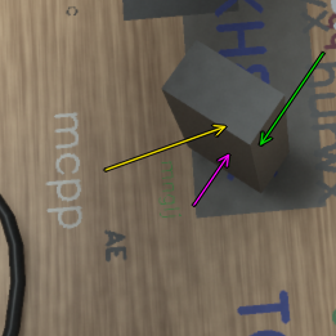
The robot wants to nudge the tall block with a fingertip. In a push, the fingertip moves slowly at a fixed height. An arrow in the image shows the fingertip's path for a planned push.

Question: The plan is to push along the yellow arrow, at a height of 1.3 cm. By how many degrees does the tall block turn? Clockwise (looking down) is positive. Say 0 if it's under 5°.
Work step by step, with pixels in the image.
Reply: The push goes from (105, 169) to (224, 126).
In the image, it goes mostly right.
The center of mass is at (231, 123). Projected to the push's height, it's at (236, 141).
The push's line passes above the center of mass.
Pushing right, above the center of mass, turns it clockwise.
Answer: 33
